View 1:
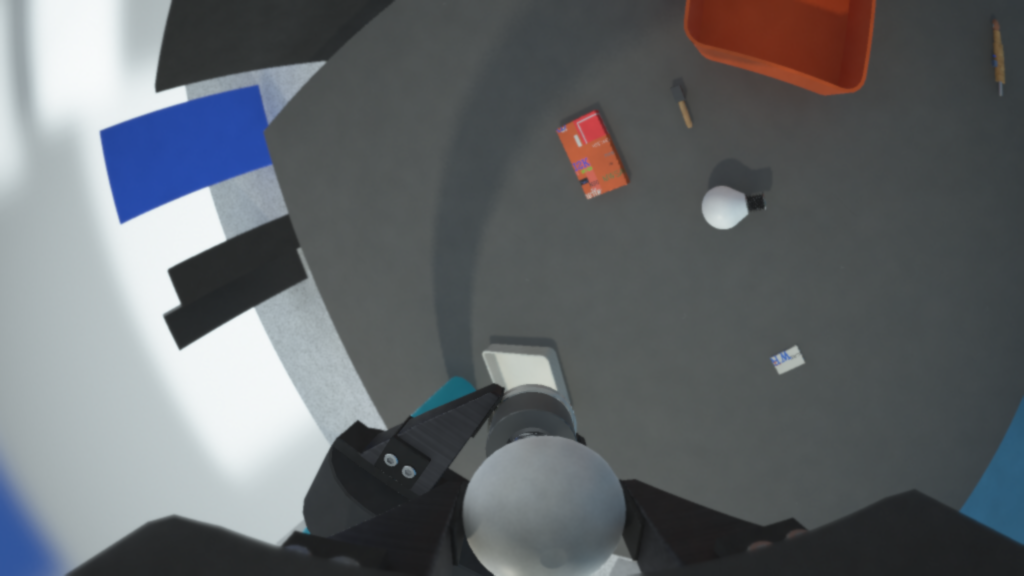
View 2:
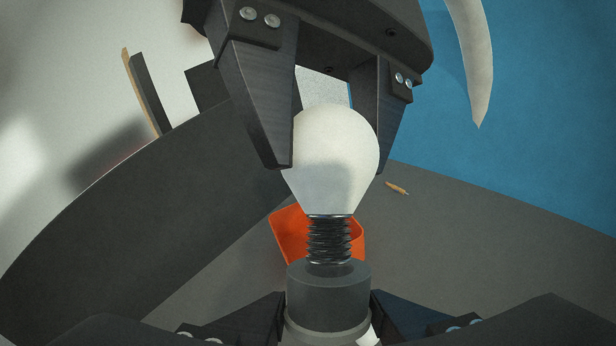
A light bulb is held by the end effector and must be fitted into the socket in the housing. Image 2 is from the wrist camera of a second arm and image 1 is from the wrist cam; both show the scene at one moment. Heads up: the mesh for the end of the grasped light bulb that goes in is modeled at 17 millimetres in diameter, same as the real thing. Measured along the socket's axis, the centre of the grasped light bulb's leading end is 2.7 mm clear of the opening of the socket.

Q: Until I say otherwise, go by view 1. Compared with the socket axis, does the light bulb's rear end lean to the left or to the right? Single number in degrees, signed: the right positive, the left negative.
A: 4

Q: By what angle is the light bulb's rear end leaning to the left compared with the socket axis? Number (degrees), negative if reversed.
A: -4

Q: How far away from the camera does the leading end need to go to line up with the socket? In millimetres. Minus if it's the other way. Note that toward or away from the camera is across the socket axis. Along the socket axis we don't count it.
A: 0.4

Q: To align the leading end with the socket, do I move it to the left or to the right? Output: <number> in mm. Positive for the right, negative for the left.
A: 0.0

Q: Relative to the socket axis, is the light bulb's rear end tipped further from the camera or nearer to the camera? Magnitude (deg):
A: Nearer, 6 degrees

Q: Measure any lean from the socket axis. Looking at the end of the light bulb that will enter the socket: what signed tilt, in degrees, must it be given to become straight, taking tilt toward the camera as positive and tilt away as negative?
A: 6°

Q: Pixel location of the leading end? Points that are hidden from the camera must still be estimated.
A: (532, 454)

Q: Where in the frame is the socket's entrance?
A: (531, 451)

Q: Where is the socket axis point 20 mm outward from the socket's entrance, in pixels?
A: (531, 482)

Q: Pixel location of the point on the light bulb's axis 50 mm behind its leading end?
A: (549, 539)

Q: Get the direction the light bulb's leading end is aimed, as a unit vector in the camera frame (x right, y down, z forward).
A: [-0.03, 0.05, 1.00]

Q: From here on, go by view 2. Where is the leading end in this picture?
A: (328, 260)

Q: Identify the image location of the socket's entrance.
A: (329, 267)

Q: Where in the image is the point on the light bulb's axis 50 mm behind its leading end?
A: (328, 125)

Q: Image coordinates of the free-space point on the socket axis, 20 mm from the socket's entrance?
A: (330, 213)

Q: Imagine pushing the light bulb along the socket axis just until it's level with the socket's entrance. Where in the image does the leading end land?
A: (328, 267)

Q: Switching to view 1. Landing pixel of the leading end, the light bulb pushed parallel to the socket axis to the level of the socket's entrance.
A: (532, 450)
